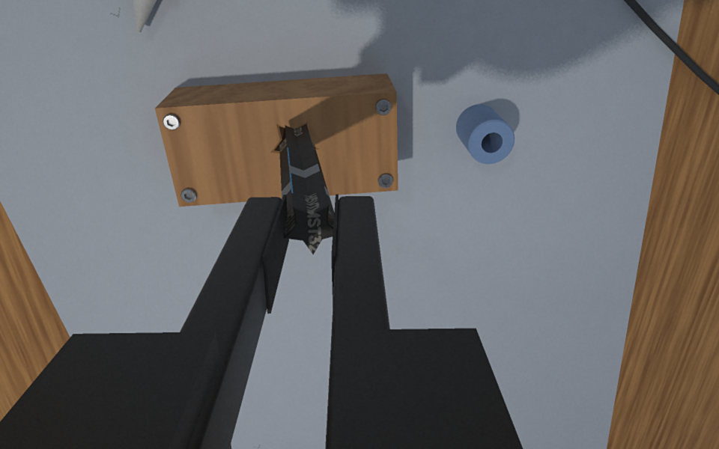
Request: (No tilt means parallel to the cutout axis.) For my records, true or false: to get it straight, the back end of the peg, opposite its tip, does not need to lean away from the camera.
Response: False

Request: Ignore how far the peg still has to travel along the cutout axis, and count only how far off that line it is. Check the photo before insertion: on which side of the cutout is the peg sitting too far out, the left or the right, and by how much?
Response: The right, 0.7 mm

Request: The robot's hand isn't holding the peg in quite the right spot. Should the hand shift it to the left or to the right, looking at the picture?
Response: It should shift it to the left.

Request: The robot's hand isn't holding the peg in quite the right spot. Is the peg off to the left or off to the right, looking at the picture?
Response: It's off to the right.

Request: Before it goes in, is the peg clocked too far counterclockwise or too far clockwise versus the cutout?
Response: clockwise

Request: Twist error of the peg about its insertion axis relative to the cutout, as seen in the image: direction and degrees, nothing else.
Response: clockwise 3°

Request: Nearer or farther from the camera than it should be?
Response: nearer

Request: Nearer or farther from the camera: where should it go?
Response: farther

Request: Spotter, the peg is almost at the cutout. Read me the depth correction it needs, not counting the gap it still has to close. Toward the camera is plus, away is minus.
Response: -3.3 mm

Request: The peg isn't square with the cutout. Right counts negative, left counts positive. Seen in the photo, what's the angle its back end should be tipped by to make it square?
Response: 4°

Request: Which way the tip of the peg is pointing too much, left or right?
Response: It points too much to the left.

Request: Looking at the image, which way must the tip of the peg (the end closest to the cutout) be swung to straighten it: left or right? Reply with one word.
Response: right
